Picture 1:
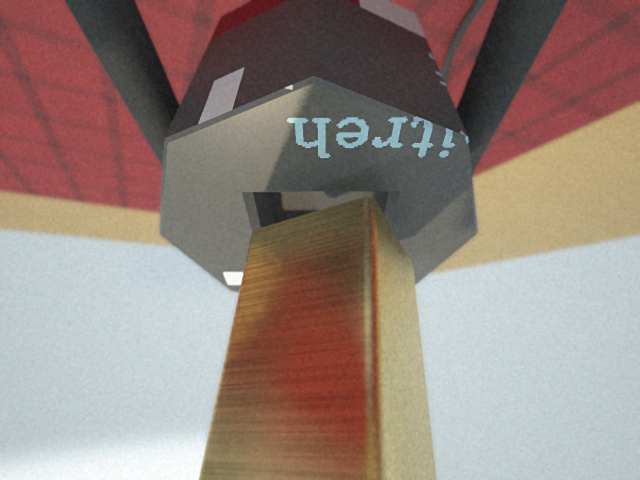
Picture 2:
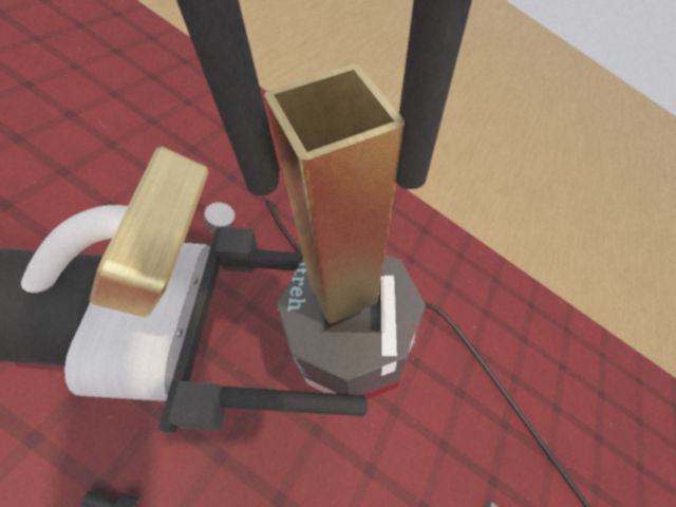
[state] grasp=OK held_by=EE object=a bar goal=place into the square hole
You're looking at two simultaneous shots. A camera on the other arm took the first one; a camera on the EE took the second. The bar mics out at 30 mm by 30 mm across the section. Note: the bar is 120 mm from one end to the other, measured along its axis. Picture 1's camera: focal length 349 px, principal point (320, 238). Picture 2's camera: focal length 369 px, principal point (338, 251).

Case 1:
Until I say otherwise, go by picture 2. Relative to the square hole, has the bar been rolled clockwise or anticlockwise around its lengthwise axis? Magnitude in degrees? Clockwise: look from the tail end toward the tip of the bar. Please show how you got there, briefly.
Across its tip, its midline runs from (317, 300) to (367, 279)
Matched to the square hole, that would run from (315, 289) to (369, 290)
So it's rolled about 27° anticlockwise
Answer: Anticlockwise, 27°
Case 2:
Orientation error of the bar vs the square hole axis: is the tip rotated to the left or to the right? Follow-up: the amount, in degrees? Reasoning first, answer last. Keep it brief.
Tip at (342, 289)
50 mm back along its center line: (339, 242)
If it were straight, that would be at (335, 237)
The difference has a component of 3.6 px to the right
At about 2.28 px/mm, that's 3.6 / 2.28 = 1.6 mm
Its tail end leans asin(1.6 / 50) = 2° that way, so its tip points to the left
Answer: Left, 2°
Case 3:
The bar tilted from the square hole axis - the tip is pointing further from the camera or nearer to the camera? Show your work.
If it were straight, the bar would be seen about 28° from end-on
It's seen about 24° from end-on
Its tail end leans 28 - 24 = 4° nearer to the camera, so its tip points further from the camera
Answer: Further
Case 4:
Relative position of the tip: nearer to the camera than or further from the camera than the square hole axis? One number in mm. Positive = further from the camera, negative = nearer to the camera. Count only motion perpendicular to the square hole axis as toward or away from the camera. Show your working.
Picture 2: tip at (342, 289), square hole at (353, 302)
Picture 1: tip at (335, 251), square hole at (321, 240)
Let g be the gap along the axis, d the offset away from picture 2's camera, and s the offset to the right in picture 2
s ≈ -5.1 mm
In picture 2 it looks 7.2 mm out along the axis: 0.43 g + 0.9 d + 0.02 s = 7.2
In picture 1 it looks 2.8 mm out along the axis: 0.79 g - 0.09 d + 0.61 s = 2.8
Solving: g = 8.0 mm, d = 4.3 mm
Answer: 4.3
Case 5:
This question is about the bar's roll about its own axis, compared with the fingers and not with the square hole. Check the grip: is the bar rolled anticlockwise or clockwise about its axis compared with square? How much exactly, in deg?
Anticlockwise, 23°
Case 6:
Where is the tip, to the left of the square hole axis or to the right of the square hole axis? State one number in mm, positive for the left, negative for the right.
5.1
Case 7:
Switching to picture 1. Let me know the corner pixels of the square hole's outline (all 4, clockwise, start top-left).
(251, 197), (389, 197), (374, 272), (269, 272)
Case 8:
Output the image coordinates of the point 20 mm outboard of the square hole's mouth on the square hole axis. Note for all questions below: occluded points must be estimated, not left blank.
(320, 308)
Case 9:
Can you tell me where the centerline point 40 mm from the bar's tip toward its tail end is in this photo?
(328, 444)
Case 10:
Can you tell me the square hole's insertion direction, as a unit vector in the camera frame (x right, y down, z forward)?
[0.00, -0.79, 0.62]
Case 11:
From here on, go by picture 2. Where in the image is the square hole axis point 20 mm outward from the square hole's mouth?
(351, 285)
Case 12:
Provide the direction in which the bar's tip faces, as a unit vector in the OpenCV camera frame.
[0.03, 0.50, 0.86]
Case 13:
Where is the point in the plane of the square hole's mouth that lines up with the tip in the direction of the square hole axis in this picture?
(343, 296)
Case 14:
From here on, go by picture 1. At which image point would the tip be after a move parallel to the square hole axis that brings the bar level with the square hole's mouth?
(335, 226)
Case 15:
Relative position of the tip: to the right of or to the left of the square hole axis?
Right
